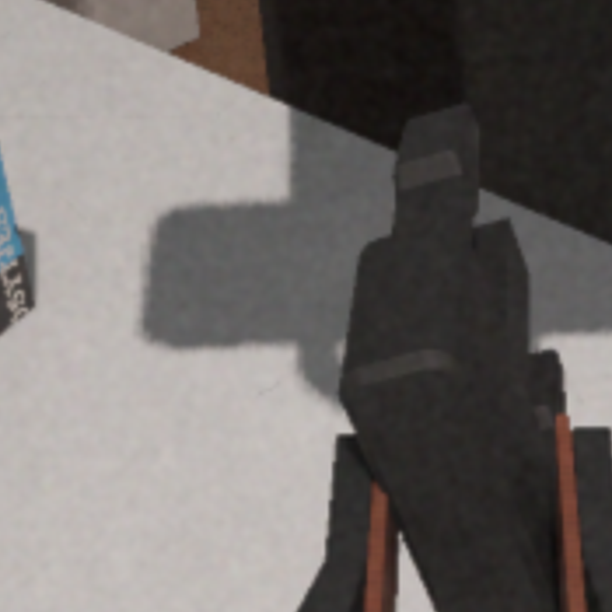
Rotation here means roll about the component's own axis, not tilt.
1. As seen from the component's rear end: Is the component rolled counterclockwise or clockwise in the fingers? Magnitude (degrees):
17° counterclockwise
